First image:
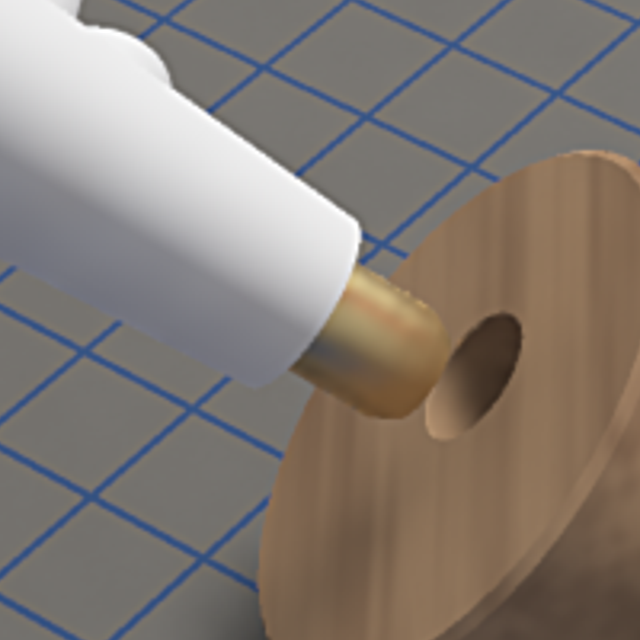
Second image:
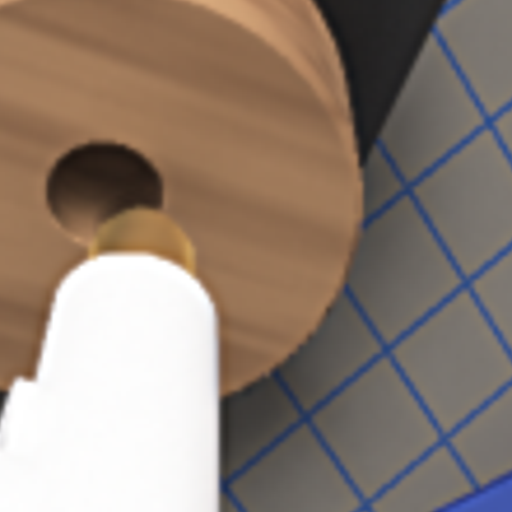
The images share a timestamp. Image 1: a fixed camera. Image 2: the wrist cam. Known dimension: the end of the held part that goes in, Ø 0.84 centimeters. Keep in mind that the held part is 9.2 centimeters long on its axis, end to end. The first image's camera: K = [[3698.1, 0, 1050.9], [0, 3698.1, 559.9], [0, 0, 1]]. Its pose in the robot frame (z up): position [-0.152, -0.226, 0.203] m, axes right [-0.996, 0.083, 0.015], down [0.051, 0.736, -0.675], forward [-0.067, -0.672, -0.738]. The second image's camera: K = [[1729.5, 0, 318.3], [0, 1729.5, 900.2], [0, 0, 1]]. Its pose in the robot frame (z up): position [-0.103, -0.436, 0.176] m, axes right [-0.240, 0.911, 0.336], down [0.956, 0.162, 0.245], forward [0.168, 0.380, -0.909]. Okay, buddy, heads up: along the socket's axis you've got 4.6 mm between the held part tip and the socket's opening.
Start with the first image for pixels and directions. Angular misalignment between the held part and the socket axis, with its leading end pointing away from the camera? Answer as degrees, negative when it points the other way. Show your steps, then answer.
Leading end at (420, 376)
30 mm back along its center line: (30, 137)
If it were straight, that would be at (48, 139)
The difference has a component of 18.4 px away from the camera
At about 5.63 px/mm, that's 18.4 / 5.63 = 3.3 mm
Its tail end leans asin(3.3 / 30) = 6° that way, so its leading end points towards the camera
Answer: -6
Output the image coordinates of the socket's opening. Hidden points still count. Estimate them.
(473, 375)
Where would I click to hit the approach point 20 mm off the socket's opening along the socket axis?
(238, 224)
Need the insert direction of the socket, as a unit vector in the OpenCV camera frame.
[0.67, 0.46, 0.59]
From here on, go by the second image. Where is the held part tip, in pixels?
(144, 242)
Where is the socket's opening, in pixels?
(105, 196)
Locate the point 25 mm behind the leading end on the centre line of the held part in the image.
(120, 464)
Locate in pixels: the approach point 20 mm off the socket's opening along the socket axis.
(108, 356)
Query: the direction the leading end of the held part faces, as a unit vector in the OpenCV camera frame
[0.02, -0.86, 0.52]
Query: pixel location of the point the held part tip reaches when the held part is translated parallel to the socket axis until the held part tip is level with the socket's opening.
(142, 208)
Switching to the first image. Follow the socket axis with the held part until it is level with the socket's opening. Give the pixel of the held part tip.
(472, 409)
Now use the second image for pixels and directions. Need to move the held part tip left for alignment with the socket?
yes
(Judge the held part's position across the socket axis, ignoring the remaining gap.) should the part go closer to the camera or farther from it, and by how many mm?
closer to the camera, 1.1 mm
